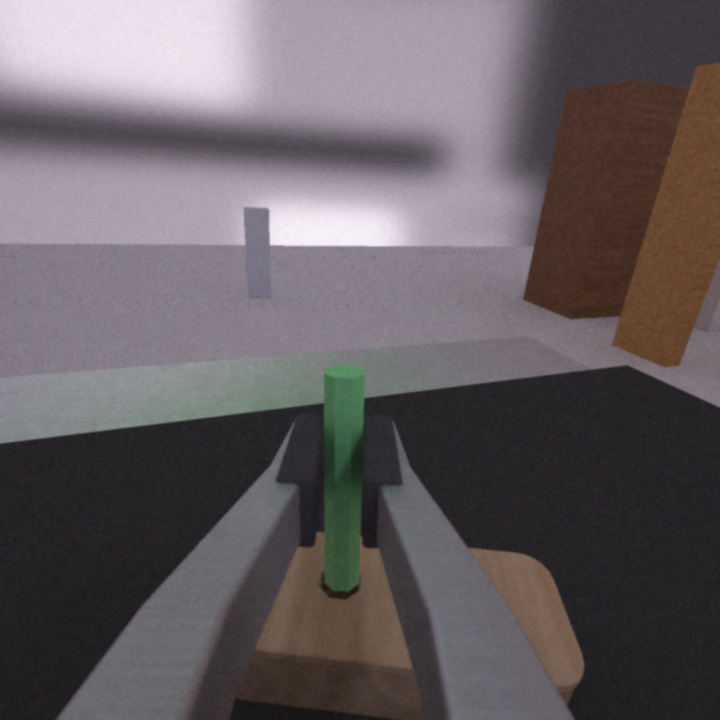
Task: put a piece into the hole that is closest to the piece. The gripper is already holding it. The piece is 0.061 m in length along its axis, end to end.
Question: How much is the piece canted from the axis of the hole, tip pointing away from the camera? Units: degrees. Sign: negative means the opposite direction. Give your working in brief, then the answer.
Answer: Tip at (342, 577)
50 mm back along its center line: (344, 413)
If it were straight, that would be at (351, 423)
The difference has a component of 10.5 px further from the camera
At about 2.16 px/mm, that's 10.5 / 2.16 = 4.9 mm
Its rear end leans asin(4.9 / 50) = 6° that way, so its tip points nearer to the camera
Final answer: -6

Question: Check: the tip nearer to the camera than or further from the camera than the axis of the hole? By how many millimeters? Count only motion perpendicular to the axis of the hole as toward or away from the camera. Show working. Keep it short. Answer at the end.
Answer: Tip at (342, 577), hole at (340, 580)
Gap along the axis ≈ 0.7 mm
Pushed straight in, it lands at (341, 579)
Its miss has a component of 1.7 px further from the camera
Scale that way ≈ 3.07 px/mm
Offset = 1.7 / 3.07 = 0.6 mm
Final answer: 0.6 mm further

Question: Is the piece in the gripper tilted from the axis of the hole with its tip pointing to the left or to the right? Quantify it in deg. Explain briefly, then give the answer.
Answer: Tip at (342, 577)
50 mm back along its center line: (344, 413)
If it were straight, that would be at (351, 423)
The difference has a component of 7.6 px to the left
At about 4.16 px/mm, that's 7.6 / 4.16 = 1.8 mm
Its rear end leans asin(1.8 / 50) = 2° that way, so its tip points to the right
Final answer: 2° right
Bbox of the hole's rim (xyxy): [320, 565, 359, 597]
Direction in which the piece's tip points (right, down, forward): [-0.02, 0.95, 0.30]
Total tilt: 6°
